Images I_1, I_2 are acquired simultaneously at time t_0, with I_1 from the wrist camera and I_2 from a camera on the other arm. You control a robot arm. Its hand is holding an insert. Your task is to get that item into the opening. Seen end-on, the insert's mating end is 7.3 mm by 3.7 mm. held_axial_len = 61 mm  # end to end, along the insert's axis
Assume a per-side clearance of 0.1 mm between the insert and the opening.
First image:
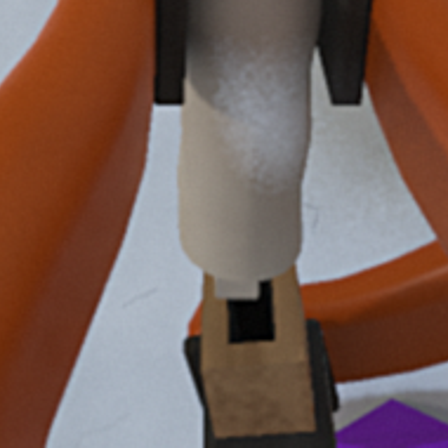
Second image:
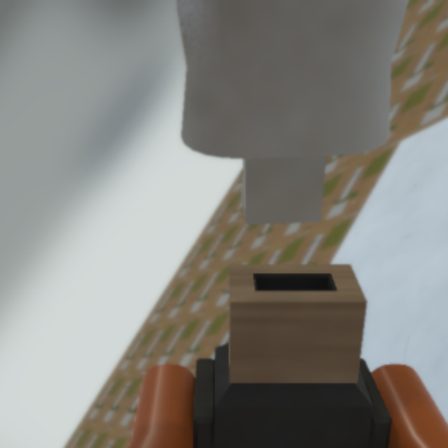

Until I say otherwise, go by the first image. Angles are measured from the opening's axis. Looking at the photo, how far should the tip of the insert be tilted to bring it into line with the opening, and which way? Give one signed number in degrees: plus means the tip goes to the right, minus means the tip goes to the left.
9.7°
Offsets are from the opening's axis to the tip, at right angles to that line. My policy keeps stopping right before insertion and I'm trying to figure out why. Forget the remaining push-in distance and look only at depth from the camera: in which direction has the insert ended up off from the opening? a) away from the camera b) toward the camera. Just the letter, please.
b
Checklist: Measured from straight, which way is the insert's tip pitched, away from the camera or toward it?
The tip is pitched 1.9° away from the camera.
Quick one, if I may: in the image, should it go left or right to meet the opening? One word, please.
right
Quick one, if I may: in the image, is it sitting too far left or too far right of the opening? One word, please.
left
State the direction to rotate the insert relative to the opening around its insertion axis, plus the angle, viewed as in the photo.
clockwise, 2.9°
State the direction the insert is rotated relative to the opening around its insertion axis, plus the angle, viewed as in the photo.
counterclockwise, 2.9°
